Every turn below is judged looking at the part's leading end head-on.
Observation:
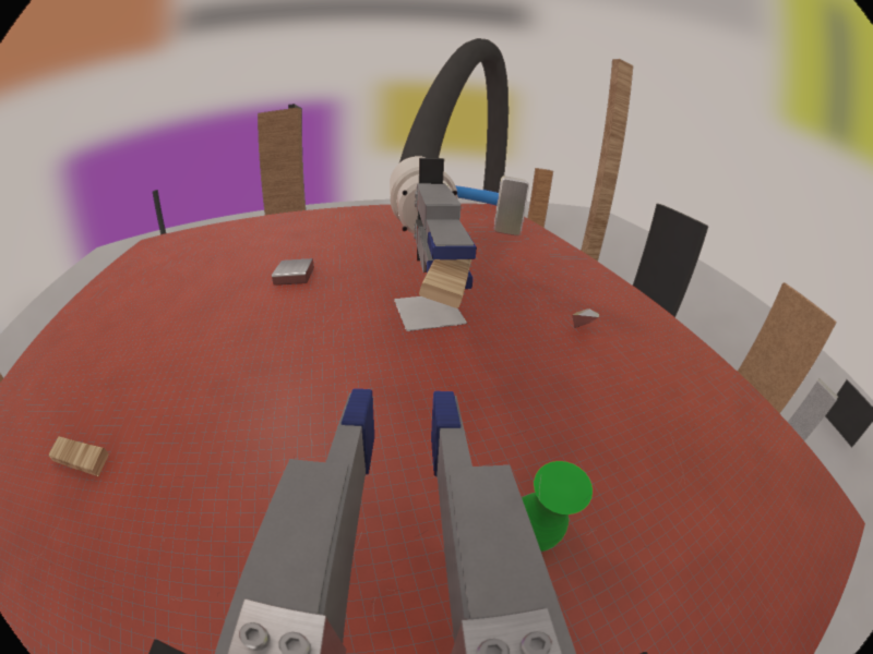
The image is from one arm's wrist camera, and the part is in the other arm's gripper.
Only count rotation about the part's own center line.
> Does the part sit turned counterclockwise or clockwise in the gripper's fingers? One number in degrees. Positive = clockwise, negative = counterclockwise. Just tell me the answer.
12.8
